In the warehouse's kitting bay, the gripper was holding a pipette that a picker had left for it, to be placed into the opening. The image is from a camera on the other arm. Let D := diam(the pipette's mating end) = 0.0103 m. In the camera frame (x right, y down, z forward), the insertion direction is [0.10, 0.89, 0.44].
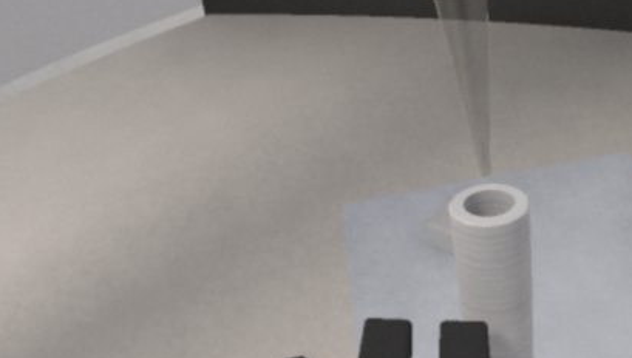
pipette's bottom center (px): (485, 173)
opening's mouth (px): (489, 202)
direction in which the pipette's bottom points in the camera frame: [0.15, 0.79, 0.59]
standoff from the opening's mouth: 1.5 mm
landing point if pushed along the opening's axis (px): (486, 180)
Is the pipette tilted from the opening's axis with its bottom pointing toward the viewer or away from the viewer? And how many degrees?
away, 10°
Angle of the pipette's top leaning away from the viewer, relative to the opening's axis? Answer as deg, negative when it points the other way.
-10
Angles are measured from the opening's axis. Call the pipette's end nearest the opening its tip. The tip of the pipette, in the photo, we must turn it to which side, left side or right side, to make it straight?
left
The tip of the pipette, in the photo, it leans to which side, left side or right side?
right
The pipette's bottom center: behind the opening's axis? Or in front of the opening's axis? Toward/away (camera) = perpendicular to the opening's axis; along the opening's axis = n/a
behind
